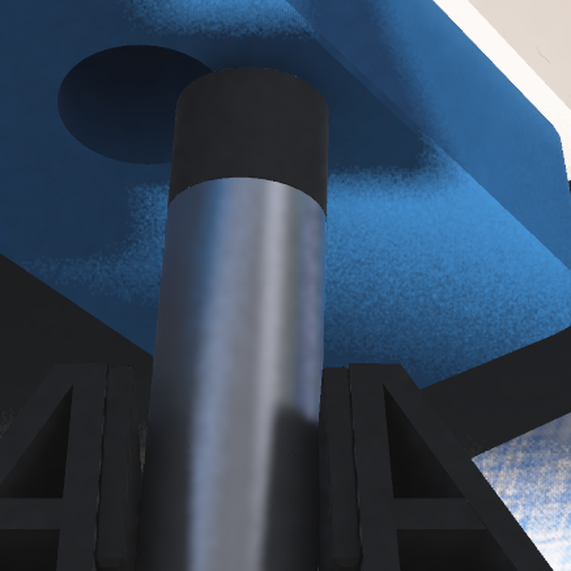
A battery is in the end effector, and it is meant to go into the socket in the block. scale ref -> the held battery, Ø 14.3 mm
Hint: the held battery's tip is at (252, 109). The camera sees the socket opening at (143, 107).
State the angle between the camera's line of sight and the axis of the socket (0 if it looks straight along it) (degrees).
46
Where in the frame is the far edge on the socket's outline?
(143, 164)
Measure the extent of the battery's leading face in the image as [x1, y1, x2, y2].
[176, 63, 329, 151]
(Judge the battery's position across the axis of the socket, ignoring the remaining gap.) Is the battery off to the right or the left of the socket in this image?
The right
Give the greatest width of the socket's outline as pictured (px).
172
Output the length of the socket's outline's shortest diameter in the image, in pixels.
118
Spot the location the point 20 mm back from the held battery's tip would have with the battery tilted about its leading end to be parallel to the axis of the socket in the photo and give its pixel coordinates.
(252, 280)
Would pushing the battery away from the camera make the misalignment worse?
No
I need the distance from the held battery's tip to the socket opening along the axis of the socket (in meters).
0.0012
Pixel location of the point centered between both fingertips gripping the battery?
(228, 427)
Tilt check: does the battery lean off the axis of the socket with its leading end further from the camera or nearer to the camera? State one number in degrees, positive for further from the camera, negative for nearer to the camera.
-9
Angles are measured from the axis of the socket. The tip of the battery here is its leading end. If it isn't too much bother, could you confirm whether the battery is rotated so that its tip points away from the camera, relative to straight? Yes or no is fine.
No
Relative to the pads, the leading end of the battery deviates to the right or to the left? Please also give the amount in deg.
3° right
